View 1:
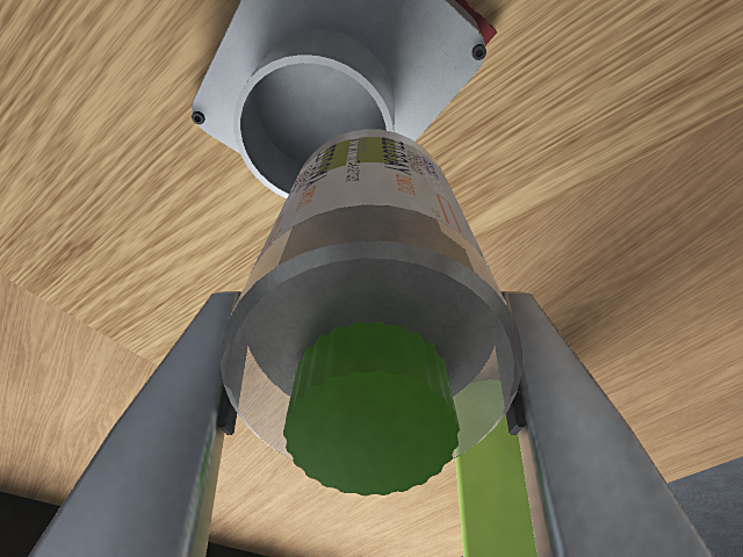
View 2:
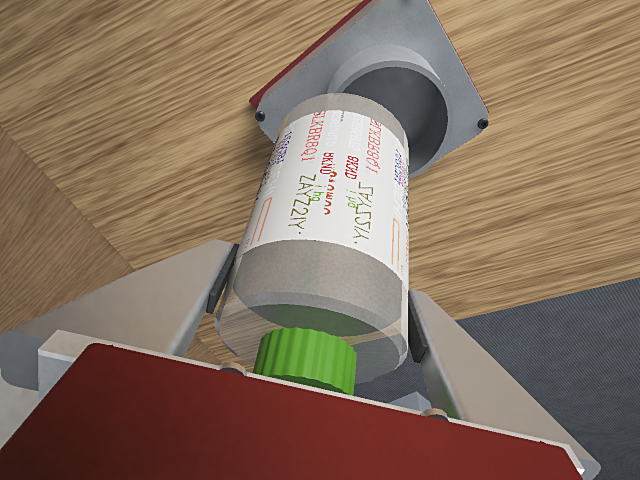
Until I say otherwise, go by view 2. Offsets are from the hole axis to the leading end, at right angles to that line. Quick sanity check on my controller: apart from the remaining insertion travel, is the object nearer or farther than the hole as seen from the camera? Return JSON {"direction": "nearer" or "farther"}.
{"direction": "nearer"}
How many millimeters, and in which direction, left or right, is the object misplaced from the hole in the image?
21.8 mm, left
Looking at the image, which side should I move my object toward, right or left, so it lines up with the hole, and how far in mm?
Right, 21.8 mm
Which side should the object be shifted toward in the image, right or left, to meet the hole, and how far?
Right, 21.8 mm
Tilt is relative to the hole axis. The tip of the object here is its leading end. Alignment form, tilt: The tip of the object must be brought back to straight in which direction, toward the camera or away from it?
The tip must be brought back 12° away from the camera.
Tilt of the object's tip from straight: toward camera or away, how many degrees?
Toward, 12°
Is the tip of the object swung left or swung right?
It's swung right.
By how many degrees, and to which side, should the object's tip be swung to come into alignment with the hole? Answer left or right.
9 degrees, left
